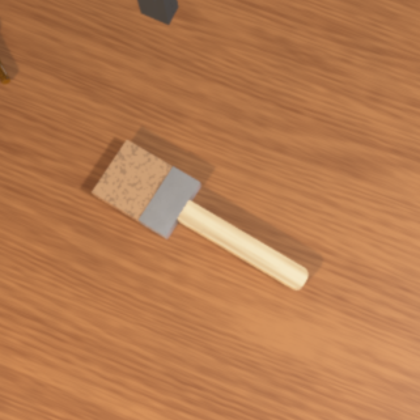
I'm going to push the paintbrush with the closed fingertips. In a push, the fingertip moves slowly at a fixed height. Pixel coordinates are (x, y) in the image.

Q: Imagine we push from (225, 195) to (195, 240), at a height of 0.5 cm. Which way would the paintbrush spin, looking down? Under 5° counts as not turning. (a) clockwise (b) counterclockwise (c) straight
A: a
